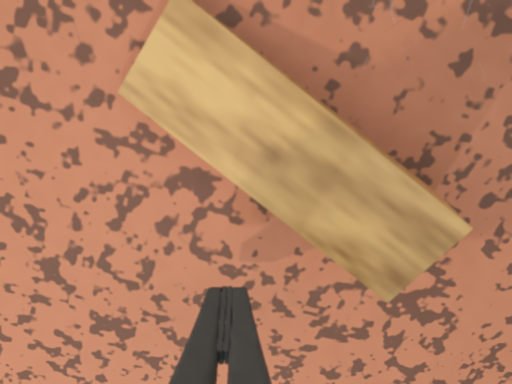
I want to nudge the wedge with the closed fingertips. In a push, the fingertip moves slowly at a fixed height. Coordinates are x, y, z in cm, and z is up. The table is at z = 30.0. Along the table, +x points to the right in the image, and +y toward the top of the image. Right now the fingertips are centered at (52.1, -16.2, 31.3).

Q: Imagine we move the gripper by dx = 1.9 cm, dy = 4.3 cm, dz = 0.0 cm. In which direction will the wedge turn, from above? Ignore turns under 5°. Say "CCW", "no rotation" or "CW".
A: CW

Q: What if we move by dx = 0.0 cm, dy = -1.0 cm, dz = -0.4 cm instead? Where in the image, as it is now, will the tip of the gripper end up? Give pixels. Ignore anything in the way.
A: (229, 305)
